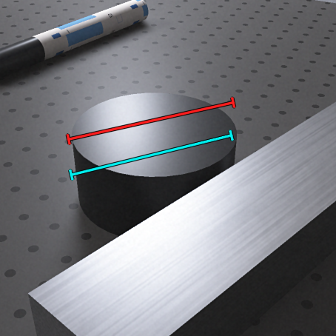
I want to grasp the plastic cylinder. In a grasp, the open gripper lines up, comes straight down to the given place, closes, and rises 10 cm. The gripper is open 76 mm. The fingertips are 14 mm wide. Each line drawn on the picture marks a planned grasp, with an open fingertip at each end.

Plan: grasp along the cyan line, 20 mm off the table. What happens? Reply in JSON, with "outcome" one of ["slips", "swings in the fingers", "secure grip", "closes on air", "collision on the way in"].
{"outcome": "secure grip"}
